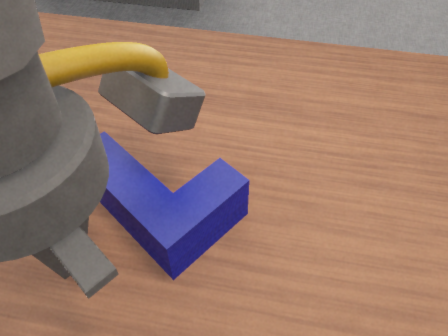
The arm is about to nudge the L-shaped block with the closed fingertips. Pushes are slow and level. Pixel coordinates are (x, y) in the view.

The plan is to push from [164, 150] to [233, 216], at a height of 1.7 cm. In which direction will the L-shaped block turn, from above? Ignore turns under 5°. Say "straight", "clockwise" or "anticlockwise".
clockwise
